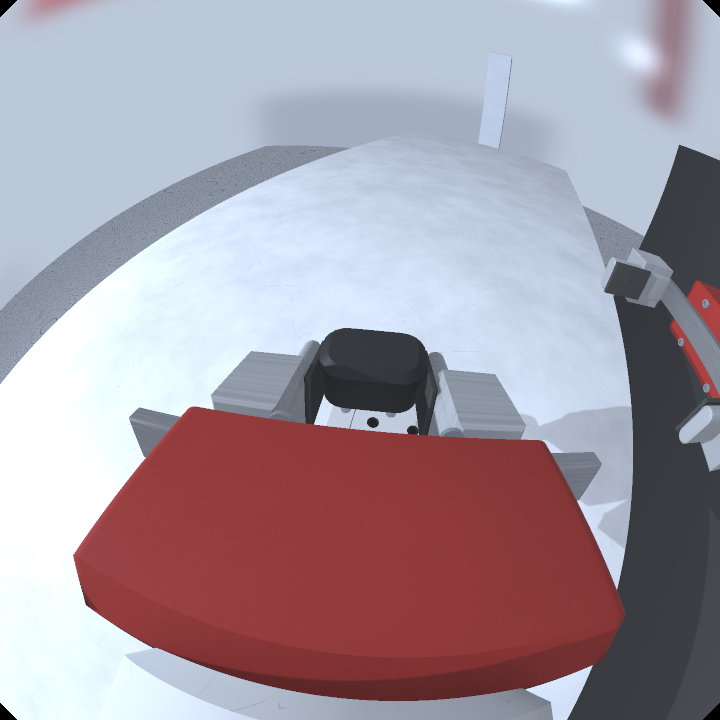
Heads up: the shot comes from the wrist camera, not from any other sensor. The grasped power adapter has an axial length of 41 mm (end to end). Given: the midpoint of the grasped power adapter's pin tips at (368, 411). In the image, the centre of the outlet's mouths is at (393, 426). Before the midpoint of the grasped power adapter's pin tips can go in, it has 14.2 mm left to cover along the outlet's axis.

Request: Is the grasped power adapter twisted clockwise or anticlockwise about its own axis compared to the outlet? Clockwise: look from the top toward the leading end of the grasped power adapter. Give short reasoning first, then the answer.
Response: Across its leading end, its midline runs from (341, 408) to (395, 414)
Matched to the outlet, that would run from (341, 405) to (395, 417)
So it's rolled about 9° anticlockwise
So: anticlockwise

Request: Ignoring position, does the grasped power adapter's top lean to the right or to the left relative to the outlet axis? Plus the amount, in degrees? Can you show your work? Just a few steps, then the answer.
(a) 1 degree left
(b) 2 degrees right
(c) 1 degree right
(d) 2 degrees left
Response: Leading end at (368, 411)
30 mm back along its center line: (372, 369)
If it were straight, that would be at (370, 367)
The difference has a component of 2.6 px to the right
At about 2.92 px/mm, that's 2.6 / 2.92 = 0.9 mm
Its top leans asin(0.9 / 30) = 2° that way, so its leading end points to the left
So: b

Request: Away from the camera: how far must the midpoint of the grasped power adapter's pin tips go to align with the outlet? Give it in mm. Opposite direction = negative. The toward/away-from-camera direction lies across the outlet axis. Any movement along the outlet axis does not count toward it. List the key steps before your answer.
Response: Leading end at (368, 411), outlet at (393, 426)
Gap along the axis ≈ 14.2 mm
Pushed straight in, it lands at (367, 427)
Its miss has a component of 3.3 px nearer to the camera
Scale that way ≈ 1.91 px/mm
Offset = 3.3 / 1.91 = 1.7 mm
So: 1.7

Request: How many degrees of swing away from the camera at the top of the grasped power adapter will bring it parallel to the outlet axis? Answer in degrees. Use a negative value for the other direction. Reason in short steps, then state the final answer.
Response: Leading end at (368, 411)
30 mm back along its center line: (372, 369)
If it were straight, that would be at (370, 367)
The difference has a component of 1.7 px nearer to the camera
At about 2.29 px/mm, that's 1.7 / 2.29 = 0.7 mm
Its top leans asin(0.7 / 30) = 1° that way, so its leading end points further from the camera
So: 1
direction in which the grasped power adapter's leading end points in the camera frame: [-0.02, 0.62, 0.78]
